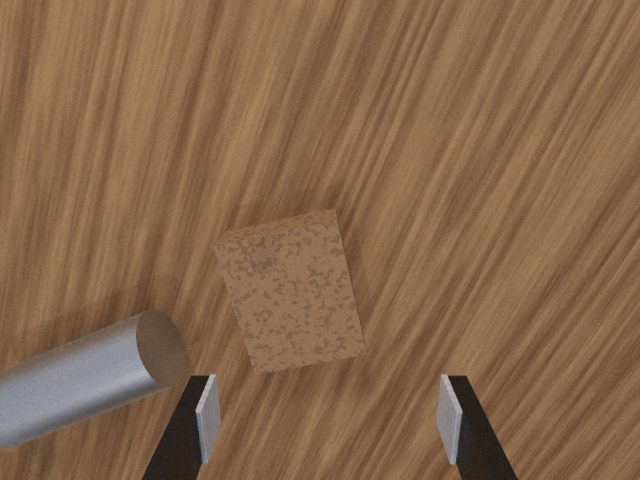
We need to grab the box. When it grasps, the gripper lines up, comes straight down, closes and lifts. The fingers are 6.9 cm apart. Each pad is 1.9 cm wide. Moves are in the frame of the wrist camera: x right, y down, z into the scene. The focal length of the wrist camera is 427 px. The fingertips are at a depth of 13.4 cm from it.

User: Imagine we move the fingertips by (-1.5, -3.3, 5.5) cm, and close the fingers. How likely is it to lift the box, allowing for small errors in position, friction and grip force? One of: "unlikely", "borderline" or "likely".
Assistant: likely

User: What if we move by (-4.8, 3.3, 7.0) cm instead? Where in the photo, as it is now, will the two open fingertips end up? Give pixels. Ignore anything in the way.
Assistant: (153, 412) and (296, 412)

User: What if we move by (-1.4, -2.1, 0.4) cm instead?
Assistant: (178, 329) and (391, 329)

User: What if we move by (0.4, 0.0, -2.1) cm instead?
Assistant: (215, 427) and (476, 428)

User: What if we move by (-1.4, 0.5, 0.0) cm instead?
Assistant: (172, 414) and (392, 415)
